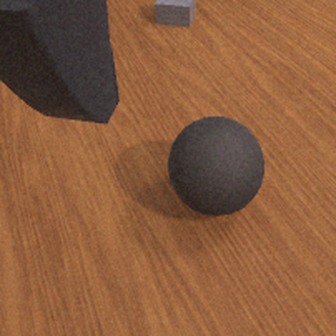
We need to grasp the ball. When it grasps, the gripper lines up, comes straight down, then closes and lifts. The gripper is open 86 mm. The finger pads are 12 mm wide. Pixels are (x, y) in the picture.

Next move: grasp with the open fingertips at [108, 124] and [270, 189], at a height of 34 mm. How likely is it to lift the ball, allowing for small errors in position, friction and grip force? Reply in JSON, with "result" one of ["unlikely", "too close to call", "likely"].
{"result": "too close to call"}
